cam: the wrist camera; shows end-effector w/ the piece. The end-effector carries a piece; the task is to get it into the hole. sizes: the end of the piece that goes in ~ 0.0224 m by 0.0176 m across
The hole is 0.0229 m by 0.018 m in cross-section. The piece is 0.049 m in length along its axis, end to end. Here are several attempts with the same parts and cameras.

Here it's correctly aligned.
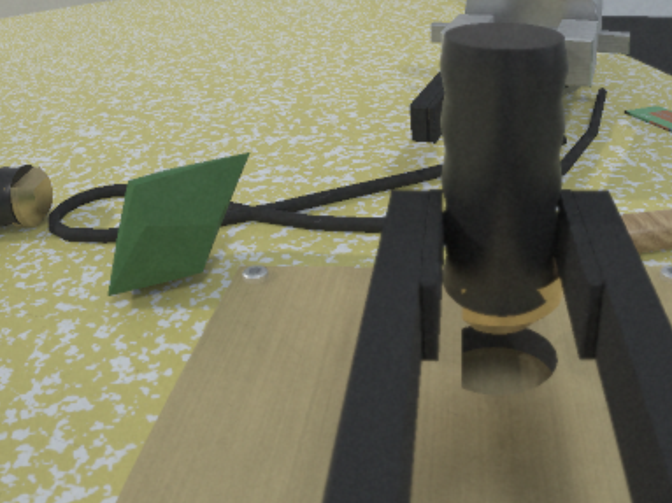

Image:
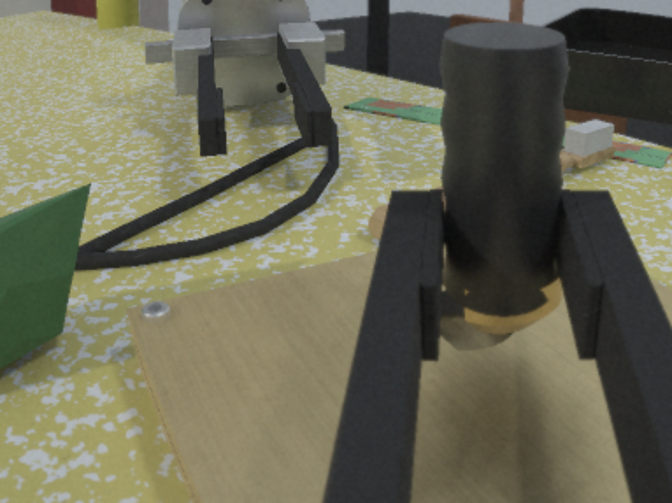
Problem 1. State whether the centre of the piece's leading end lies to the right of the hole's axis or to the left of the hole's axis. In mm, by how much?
Right, 7.1 mm
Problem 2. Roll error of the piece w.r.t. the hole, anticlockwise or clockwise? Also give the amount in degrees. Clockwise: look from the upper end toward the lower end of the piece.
Clockwise, 31 degrees
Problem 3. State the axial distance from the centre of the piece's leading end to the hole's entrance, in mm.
7.7 mm
